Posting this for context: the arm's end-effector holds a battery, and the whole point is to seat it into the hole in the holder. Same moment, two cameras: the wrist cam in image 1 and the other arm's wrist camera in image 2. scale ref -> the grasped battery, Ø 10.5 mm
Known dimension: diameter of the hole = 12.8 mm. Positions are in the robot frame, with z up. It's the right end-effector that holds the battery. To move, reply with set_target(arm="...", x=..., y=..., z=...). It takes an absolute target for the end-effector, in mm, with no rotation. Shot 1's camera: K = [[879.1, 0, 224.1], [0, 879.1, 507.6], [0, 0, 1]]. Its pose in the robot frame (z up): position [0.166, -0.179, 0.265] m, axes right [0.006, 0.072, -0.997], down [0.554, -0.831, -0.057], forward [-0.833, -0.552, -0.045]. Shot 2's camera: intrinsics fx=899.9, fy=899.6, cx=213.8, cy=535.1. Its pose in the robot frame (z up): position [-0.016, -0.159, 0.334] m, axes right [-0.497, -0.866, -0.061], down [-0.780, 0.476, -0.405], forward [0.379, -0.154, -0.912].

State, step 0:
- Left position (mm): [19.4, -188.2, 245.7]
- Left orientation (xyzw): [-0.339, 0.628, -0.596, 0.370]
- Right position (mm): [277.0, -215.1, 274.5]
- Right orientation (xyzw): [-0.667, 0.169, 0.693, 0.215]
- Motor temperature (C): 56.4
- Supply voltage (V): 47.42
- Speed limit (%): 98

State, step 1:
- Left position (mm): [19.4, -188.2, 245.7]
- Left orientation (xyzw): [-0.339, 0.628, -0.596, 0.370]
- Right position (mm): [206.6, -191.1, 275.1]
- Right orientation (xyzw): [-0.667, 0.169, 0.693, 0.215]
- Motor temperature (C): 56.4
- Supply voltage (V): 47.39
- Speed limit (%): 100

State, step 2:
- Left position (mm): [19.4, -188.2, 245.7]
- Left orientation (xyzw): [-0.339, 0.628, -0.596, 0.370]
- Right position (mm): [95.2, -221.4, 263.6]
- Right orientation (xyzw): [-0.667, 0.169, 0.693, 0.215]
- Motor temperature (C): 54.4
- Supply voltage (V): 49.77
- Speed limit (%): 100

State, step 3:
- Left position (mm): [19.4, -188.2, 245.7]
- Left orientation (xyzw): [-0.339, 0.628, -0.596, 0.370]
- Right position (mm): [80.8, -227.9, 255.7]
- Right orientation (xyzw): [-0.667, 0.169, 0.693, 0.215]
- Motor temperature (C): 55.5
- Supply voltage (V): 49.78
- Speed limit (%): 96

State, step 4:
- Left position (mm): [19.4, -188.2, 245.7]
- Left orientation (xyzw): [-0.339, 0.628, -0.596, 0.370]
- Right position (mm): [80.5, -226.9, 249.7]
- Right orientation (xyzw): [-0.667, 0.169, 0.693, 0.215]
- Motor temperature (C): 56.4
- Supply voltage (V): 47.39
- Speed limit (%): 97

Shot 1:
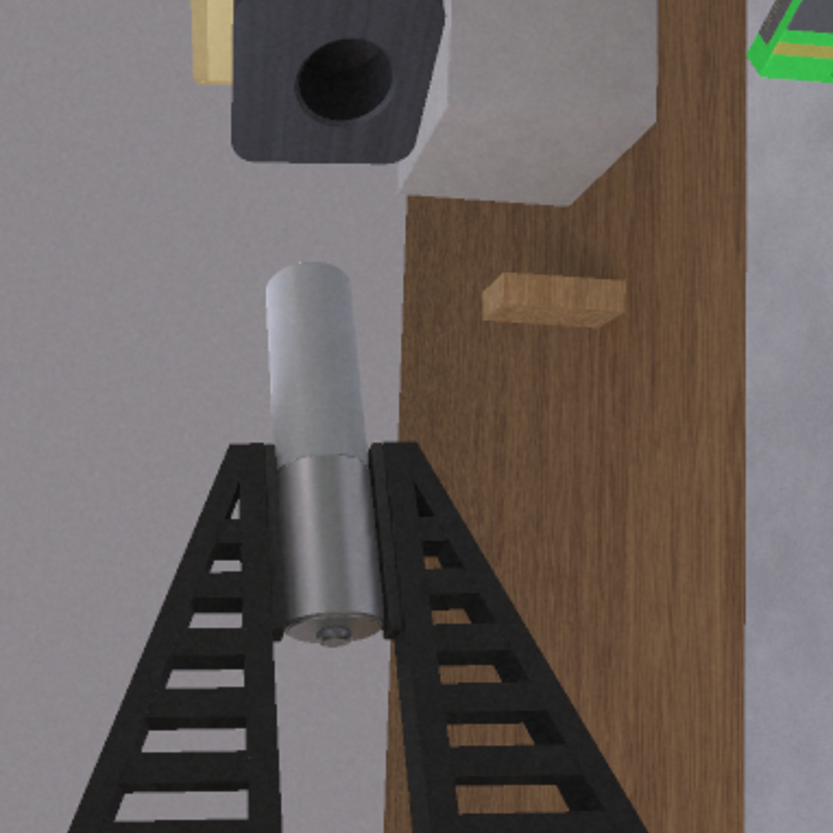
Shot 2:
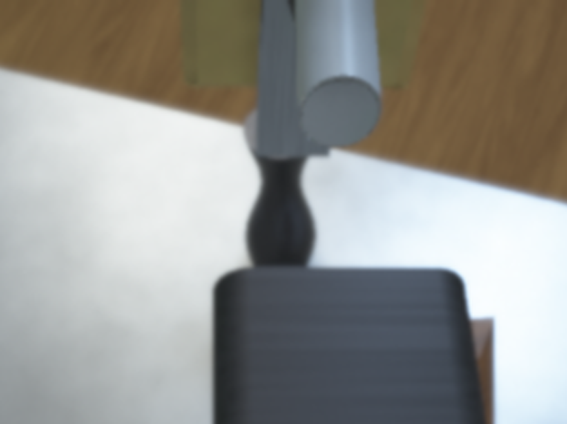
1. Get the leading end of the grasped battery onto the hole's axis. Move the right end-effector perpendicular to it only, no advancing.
set_target(arm="right", x=82.2, y=-223.8, z=244.0)

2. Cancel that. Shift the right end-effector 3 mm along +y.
set_target(arm="right", x=80.5, y=-223.9, z=249.7)
